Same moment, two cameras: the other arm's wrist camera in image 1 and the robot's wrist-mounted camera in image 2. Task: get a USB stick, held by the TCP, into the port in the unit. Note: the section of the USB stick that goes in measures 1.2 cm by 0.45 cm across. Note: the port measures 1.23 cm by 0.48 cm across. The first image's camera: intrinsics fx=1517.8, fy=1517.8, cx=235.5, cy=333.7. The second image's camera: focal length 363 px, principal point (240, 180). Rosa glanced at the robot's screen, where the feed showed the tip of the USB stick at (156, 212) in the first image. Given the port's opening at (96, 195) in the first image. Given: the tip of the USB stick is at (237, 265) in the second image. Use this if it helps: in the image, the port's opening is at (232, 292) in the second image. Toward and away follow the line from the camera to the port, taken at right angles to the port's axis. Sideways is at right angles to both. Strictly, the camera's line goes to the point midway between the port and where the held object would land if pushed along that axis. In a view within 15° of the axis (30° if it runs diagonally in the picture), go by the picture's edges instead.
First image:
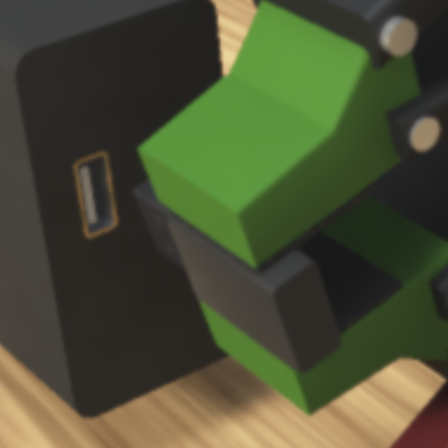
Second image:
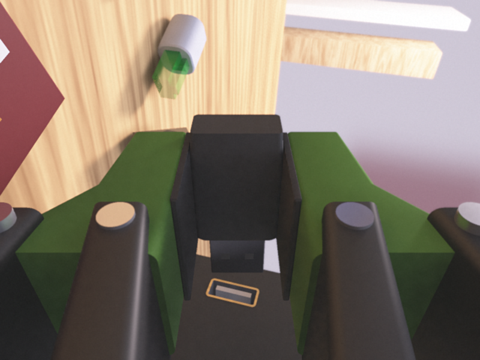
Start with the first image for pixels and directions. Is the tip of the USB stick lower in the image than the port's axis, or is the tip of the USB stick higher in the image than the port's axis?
higher
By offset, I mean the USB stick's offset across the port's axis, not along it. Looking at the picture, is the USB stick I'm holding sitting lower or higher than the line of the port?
higher
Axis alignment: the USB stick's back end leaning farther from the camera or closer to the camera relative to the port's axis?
farther
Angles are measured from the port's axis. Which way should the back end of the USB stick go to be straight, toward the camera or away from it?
Toward the camera, by 2°.
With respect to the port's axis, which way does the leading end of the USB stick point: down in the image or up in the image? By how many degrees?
1° up
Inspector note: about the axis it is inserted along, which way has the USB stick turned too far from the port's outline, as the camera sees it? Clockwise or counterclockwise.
counterclockwise
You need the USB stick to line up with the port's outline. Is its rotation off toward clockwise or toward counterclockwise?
It's off toward counterclockwise.
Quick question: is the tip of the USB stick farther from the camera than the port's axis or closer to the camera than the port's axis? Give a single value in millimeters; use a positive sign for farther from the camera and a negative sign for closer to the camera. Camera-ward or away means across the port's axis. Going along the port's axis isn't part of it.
1
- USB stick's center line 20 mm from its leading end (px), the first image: (233, 266)
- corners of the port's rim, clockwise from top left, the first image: (76, 164), (103, 154), (114, 224), (88, 235)
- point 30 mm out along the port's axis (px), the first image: (203, 267)
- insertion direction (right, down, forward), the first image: [-0.57, -0.40, 0.72]
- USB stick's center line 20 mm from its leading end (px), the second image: (237, 199)
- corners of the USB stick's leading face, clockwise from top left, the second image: (212, 258), (262, 258), (263, 273), (211, 273)
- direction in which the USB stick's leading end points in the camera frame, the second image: [0.00, 0.81, 0.59]
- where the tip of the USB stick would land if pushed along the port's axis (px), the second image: (235, 301)
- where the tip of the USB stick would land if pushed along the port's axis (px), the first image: (108, 180)
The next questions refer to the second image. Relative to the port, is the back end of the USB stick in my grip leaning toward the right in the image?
No
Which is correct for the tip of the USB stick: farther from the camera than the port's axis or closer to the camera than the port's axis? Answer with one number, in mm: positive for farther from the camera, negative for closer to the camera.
-3
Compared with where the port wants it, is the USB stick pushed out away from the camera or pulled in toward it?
Pulled in
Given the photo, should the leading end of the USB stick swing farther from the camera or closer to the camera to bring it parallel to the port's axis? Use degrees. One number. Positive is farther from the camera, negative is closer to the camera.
0
